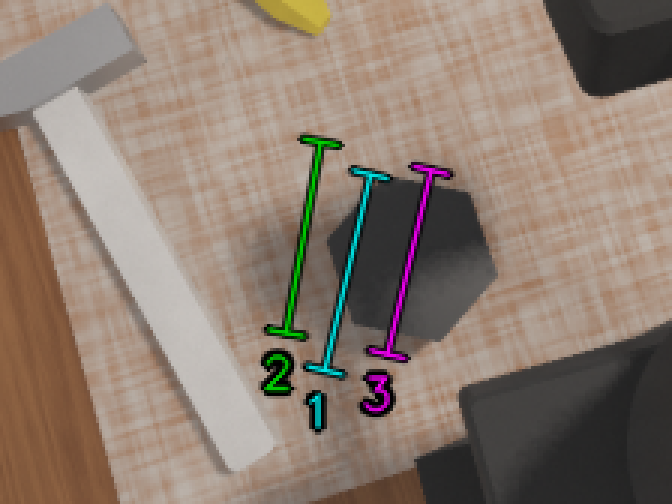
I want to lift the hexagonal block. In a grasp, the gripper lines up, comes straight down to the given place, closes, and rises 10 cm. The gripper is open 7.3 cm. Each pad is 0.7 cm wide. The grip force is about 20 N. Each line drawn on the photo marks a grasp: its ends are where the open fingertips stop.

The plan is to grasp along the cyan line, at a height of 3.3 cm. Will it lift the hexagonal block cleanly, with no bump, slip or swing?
No
